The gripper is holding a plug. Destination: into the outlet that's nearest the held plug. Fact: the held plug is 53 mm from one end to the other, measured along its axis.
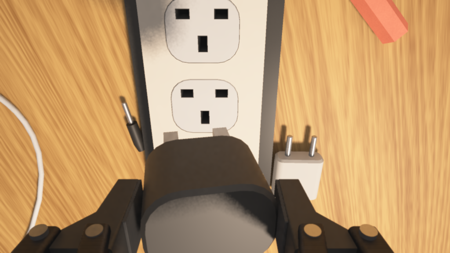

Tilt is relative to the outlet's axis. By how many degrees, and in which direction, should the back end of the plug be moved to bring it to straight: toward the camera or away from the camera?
4°, away from the camera
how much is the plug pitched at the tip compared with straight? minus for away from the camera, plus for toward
-4°
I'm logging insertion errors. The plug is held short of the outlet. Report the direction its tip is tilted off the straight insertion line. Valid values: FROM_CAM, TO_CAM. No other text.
FROM_CAM
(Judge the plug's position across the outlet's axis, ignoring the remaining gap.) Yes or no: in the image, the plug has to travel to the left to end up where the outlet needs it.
No
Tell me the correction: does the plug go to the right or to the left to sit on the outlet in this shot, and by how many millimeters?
To the right, 1 millimeter
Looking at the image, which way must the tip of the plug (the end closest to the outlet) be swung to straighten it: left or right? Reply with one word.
right
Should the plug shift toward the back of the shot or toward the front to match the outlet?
Toward the back
